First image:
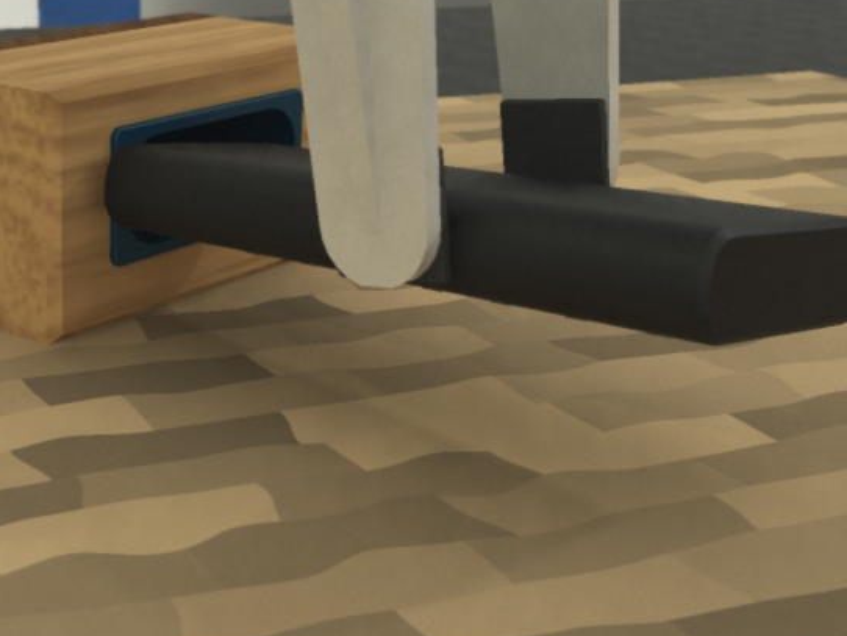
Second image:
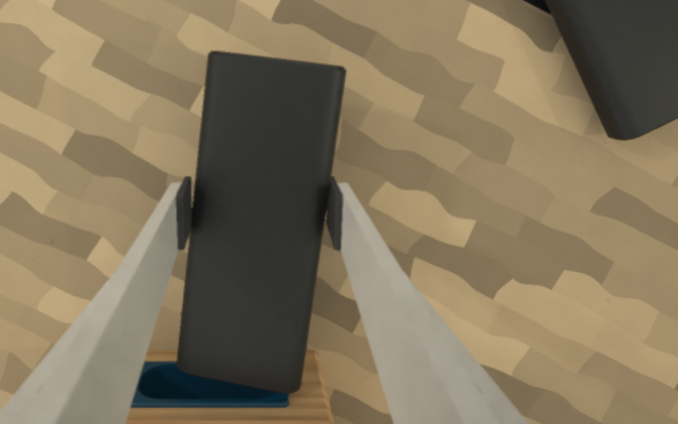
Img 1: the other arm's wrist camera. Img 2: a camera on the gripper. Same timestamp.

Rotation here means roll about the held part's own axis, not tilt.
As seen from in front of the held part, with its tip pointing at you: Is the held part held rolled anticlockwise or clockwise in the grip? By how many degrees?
8.1 degrees anticlockwise

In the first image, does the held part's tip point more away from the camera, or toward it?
Away
